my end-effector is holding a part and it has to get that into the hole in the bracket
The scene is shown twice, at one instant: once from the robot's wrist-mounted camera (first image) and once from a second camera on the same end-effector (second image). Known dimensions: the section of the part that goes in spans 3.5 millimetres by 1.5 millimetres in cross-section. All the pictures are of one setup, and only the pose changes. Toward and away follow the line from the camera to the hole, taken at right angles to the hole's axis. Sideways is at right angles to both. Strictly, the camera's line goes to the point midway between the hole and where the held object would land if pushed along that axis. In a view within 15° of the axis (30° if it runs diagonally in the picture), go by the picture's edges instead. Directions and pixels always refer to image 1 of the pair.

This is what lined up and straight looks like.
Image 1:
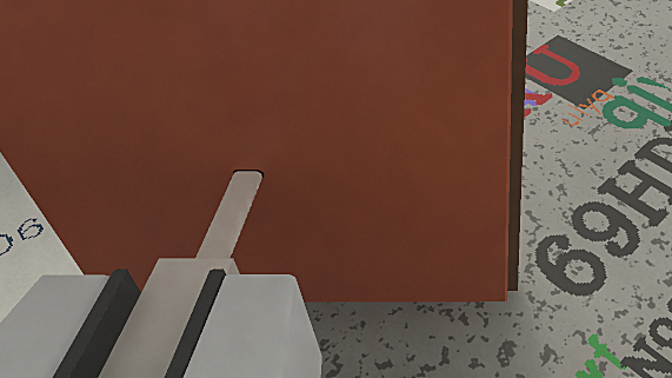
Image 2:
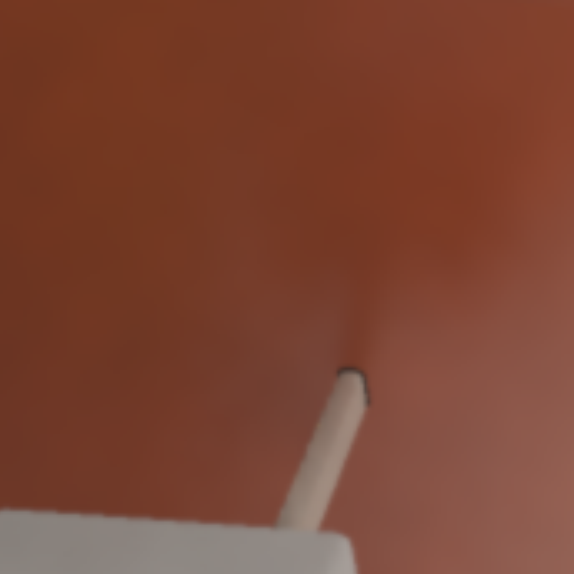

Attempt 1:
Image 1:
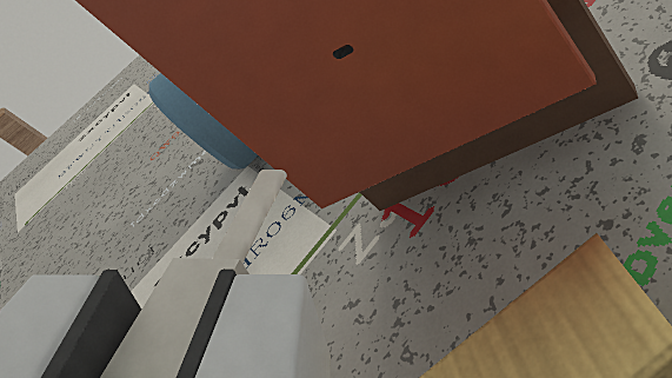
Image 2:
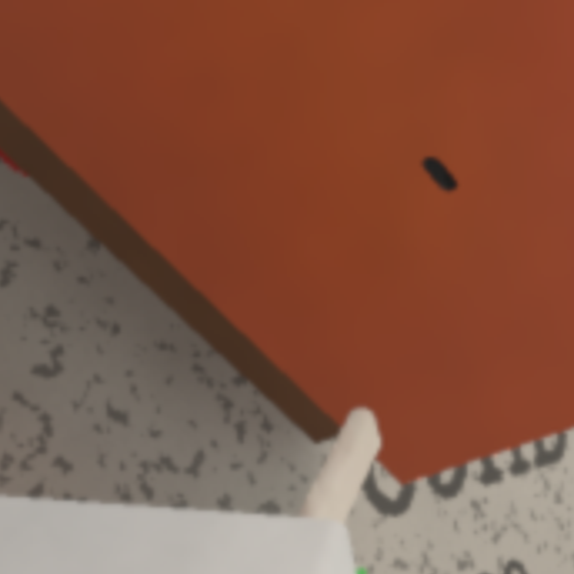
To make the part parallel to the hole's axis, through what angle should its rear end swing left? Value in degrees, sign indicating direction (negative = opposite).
-6
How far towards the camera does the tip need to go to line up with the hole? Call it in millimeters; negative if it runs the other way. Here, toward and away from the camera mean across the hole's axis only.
-1
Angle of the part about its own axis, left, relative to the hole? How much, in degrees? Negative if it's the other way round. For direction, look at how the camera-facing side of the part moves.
-23
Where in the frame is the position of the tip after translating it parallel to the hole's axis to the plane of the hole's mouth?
(325, 38)

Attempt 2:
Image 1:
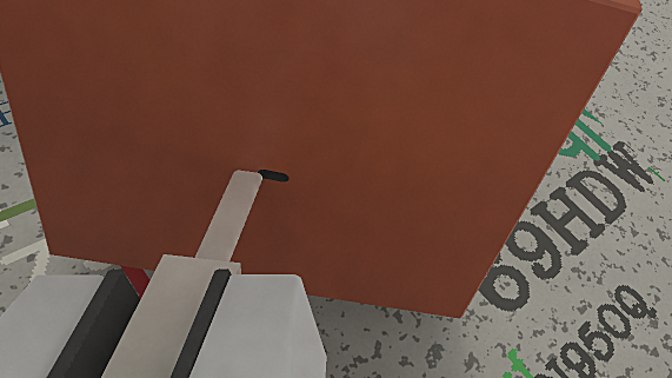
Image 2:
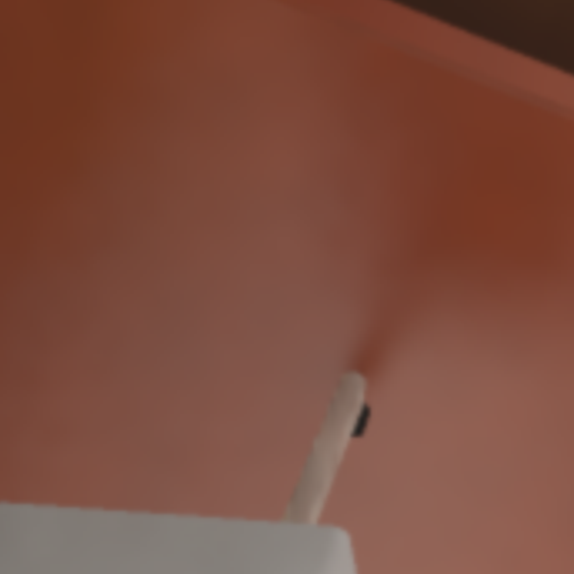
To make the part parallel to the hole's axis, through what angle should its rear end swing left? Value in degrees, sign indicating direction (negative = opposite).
-2
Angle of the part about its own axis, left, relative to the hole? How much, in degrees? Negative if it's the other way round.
7
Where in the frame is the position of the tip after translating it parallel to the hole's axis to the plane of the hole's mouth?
(248, 174)

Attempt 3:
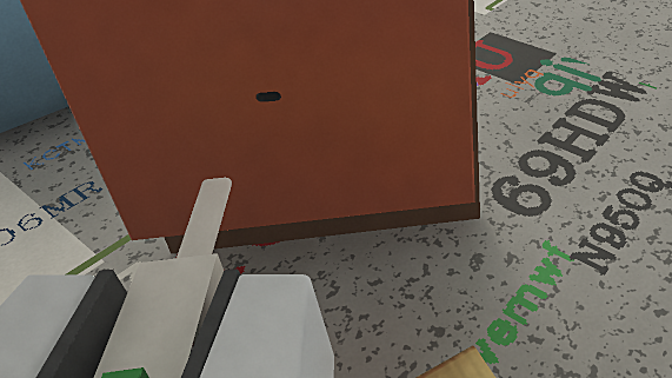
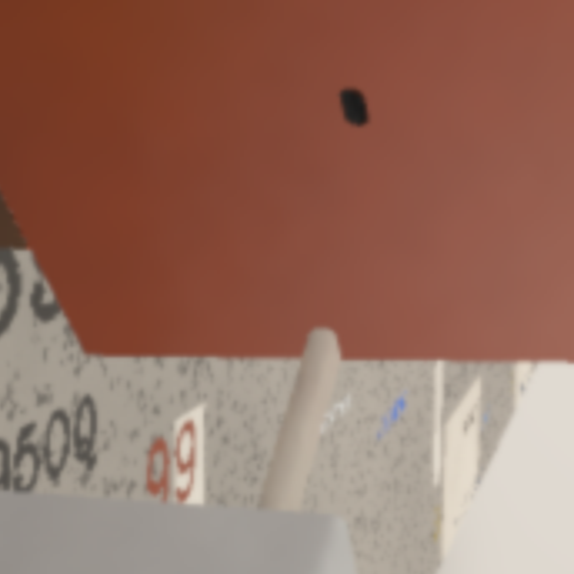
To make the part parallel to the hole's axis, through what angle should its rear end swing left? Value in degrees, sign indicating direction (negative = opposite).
1
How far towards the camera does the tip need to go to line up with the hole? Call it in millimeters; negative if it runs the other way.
-2
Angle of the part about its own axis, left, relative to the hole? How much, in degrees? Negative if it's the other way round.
0
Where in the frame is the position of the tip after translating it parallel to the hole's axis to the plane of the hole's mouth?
(250, 82)

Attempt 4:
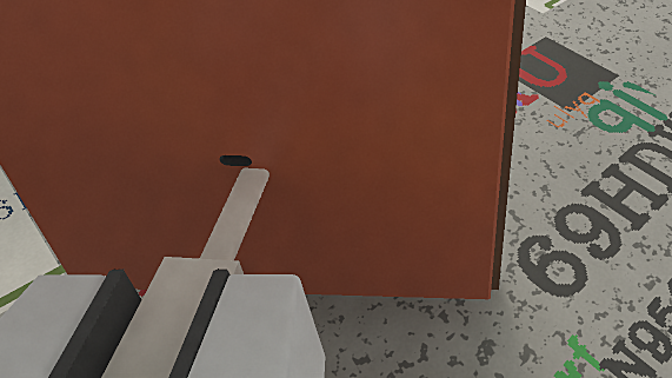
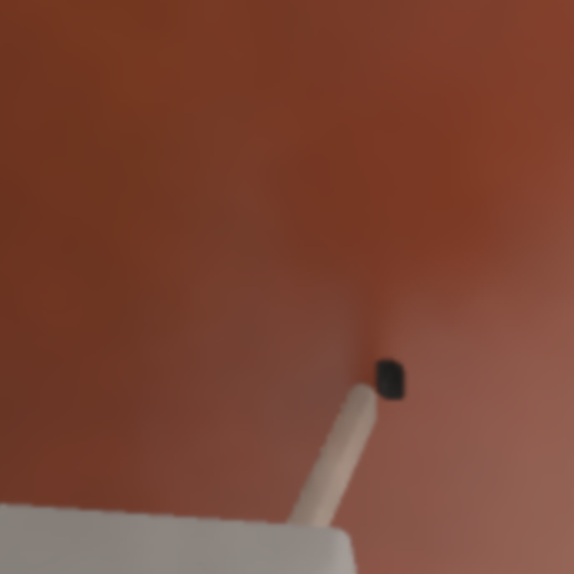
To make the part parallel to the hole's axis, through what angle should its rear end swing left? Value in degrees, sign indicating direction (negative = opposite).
-1
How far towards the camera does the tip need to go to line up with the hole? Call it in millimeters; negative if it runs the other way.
1
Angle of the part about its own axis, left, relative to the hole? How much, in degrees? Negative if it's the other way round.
0
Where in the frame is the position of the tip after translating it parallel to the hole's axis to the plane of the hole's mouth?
(256, 170)
